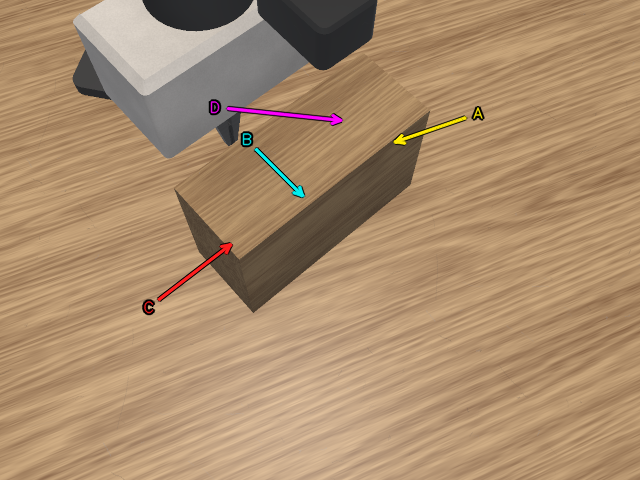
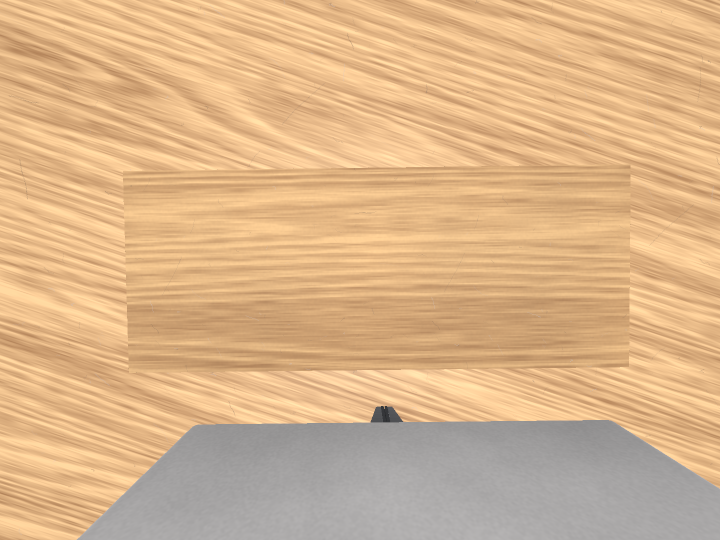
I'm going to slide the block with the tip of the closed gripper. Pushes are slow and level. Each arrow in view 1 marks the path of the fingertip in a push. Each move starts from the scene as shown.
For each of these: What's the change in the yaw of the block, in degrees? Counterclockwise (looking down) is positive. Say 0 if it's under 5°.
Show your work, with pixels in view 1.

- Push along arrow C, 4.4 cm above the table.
Center of mass: (306, 186)
Path: (159, 299) to (230, 244)
Looking along the push, its line passes 0.2 cm right of the center of mass.
That leaves almost no lever to turn it.
Answer: 0

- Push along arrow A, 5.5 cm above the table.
Center of mass: (306, 186)
Path: (464, 118) to (395, 141)
The line of the push goes through the center of mass.
That leaves almost no lever to turn it.
Answer: 0
